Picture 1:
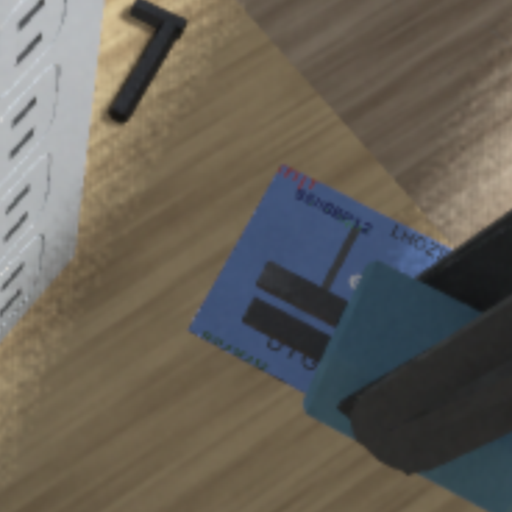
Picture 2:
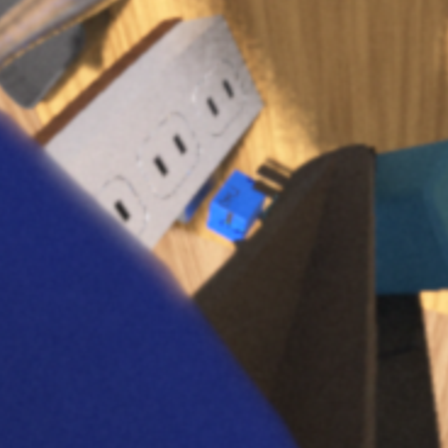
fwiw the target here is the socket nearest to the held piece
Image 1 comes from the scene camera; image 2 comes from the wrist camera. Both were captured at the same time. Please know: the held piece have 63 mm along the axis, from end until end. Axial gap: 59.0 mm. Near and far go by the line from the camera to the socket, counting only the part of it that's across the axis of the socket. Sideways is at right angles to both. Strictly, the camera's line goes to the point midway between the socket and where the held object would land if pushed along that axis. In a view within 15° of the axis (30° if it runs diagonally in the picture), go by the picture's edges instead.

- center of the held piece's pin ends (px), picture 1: (254, 290)
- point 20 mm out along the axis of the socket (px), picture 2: (151, 229)

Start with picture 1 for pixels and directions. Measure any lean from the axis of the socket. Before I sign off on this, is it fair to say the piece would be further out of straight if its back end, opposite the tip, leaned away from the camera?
Yes
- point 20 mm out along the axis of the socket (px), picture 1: (98, 181)
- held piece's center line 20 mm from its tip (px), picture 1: (344, 338)

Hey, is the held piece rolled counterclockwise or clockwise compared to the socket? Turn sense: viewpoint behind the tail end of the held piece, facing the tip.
clockwise
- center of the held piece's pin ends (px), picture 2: (249, 236)
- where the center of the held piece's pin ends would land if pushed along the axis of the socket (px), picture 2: (113, 218)
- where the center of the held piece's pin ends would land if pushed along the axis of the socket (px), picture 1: (25, 129)

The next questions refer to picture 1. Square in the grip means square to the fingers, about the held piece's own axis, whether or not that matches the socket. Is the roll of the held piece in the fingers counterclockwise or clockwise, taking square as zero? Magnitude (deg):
6° counterclockwise
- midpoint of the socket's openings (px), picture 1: (23, 128)
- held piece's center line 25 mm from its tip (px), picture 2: (323, 229)
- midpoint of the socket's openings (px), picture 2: (111, 223)

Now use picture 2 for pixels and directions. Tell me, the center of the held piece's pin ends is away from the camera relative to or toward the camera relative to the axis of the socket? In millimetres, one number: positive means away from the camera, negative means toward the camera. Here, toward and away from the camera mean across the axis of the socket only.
0.4
